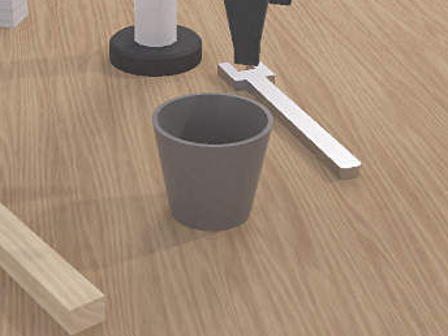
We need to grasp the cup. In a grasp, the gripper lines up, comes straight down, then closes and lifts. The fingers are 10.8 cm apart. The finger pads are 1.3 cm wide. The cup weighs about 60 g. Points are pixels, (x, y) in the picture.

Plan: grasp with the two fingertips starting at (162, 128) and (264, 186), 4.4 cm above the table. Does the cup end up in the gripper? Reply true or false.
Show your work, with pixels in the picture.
Way in: clear.
The fingers overlap it by 3.0 cm from their tips.
Width at the pads: 7.9 cm
Once gripped, the pads press on it head-on.
Weight: about 60 g
Center of mass: (211, 168), 0.2 cm horizontally from the middle of where it's gripped
The pads can hold that.
Answer: true
